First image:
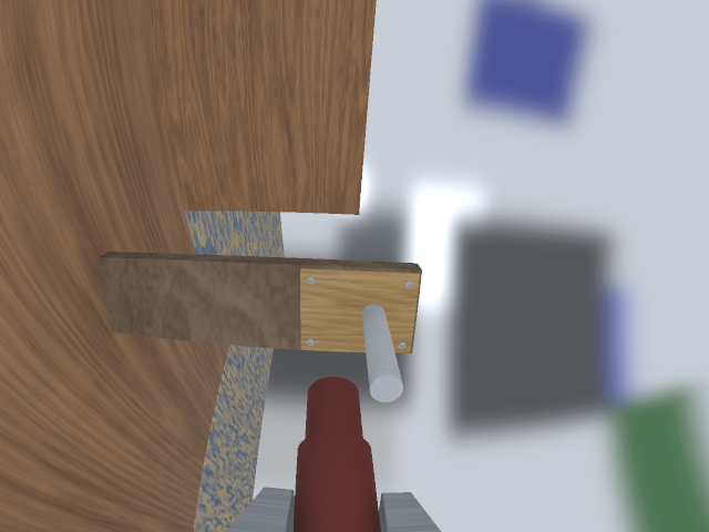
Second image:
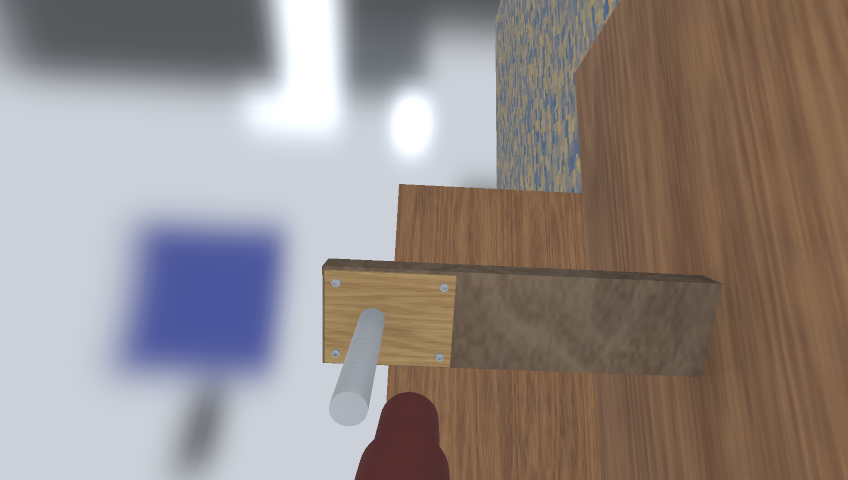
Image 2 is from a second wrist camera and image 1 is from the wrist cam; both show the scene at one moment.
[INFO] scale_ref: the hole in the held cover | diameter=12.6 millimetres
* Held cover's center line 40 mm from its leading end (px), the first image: (335, 499)
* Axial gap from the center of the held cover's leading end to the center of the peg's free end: 3.8 mm
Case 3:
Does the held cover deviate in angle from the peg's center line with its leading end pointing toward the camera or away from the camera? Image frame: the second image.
Away
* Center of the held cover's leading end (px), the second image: (409, 420)
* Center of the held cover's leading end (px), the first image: (333, 394)
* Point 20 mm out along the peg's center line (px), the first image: (393, 427)
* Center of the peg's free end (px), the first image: (386, 389)
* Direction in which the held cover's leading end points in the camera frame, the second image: [0.02, -0.06, 1.00]
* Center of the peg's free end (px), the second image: (348, 409)
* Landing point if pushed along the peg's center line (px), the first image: (333, 387)
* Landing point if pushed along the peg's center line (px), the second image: (409, 412)
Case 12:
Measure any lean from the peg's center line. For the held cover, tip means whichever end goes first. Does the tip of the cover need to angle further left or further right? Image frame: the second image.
Further left
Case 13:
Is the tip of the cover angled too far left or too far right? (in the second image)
Too far right
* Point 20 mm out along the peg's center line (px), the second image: (335, 459)
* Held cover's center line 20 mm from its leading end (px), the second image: (404, 462)
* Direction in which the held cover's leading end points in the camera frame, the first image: [-0.07, -0.44, 0.89]
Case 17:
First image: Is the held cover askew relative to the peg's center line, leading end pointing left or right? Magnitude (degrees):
Left, 1°
